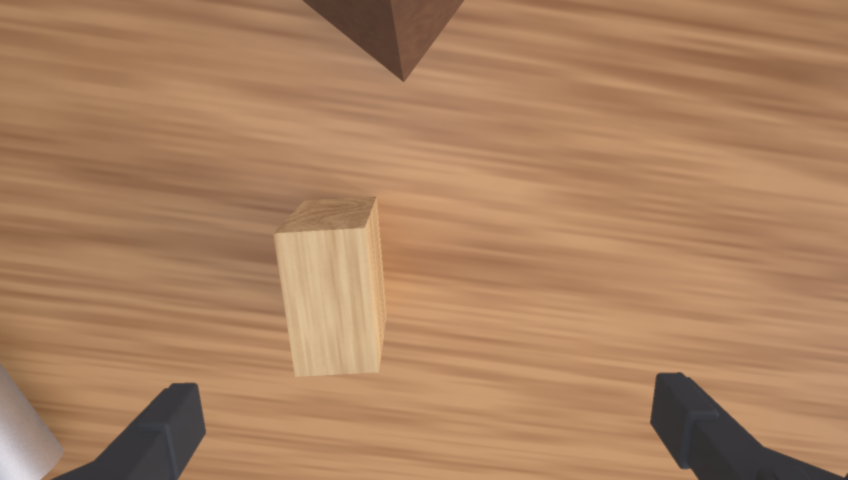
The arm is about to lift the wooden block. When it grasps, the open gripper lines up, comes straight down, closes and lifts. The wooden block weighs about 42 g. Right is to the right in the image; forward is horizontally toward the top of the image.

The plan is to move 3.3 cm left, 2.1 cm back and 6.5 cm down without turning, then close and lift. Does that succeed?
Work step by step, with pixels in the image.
Open fingertips: (189, 345) and (468, 339)
Their height above the table: 4.2 cm
Way in: clear.
The fingers overlap it by 0.4 cm from their tips.
Width at the pads: 2.8 cm
Once gripped, the pads press on it head-on.
Weight: about 42 g
Center of mass: (338, 280), 1.6 cm horizontally from the middle of where it's gripped
The pads can hold that.
Answer: Yes.
